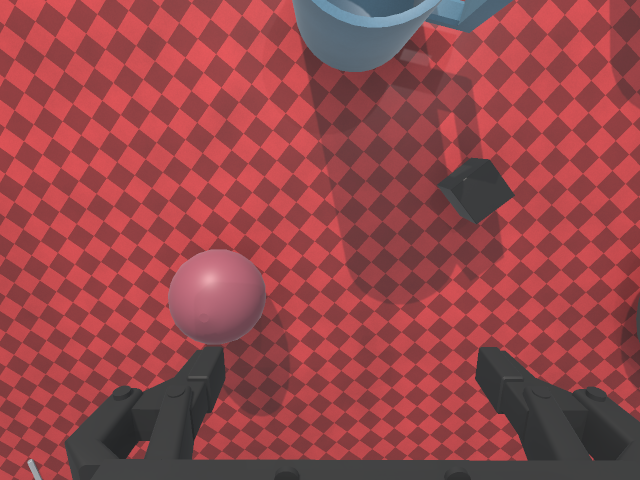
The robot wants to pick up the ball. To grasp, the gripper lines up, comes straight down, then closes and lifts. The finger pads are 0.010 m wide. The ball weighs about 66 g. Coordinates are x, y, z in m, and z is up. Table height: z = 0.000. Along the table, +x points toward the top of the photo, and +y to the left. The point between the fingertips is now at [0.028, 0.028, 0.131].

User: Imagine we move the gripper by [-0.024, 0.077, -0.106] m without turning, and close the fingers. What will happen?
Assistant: It's held firmly, and lifts cleanly.

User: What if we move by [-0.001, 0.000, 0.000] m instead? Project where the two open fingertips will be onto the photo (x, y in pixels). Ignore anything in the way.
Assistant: [225, 364] and [476, 365]

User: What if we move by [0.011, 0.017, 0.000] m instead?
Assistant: [174, 336] and [430, 336]

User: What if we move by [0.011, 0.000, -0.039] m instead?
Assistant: [245, 290] and [443, 290]

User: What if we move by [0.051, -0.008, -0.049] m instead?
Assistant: [263, 197] and [461, 197]
